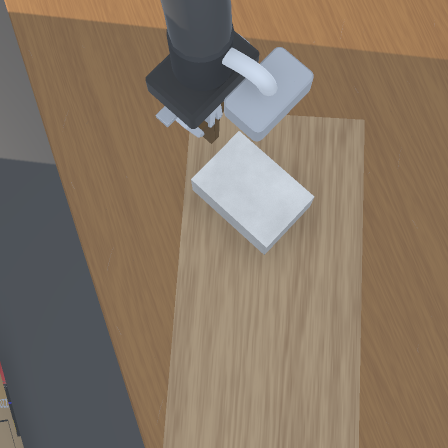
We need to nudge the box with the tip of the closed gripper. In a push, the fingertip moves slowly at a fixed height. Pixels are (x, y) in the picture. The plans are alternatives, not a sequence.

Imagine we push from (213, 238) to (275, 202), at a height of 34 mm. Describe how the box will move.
It slides, and turns counterclockwise by about 30° (seen from above).

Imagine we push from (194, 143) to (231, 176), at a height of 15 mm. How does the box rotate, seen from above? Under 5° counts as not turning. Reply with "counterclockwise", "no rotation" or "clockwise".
no rotation

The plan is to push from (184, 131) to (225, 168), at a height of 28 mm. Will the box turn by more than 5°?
No.

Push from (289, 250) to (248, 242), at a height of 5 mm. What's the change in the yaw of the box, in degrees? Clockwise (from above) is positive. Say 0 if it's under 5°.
24

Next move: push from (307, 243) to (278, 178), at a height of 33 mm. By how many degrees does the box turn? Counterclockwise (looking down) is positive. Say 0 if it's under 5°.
27

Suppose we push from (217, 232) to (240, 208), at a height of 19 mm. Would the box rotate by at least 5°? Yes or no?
No

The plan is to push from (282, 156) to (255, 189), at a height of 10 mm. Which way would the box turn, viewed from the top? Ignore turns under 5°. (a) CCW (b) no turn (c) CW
b

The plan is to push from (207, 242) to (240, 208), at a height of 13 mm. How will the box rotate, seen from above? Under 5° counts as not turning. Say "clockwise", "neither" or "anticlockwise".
neither

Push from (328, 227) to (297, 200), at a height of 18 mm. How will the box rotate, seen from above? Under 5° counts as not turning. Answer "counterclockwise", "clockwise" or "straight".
counterclockwise

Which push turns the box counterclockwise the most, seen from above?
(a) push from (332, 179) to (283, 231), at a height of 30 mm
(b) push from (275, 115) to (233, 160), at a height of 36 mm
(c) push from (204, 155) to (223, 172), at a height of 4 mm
(b)

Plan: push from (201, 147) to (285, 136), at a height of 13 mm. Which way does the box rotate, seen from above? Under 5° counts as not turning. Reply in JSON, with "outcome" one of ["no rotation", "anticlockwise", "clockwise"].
{"outcome": "clockwise"}

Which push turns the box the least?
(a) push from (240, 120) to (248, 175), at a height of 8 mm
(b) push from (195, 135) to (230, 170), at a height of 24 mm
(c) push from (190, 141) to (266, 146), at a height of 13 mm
(b)
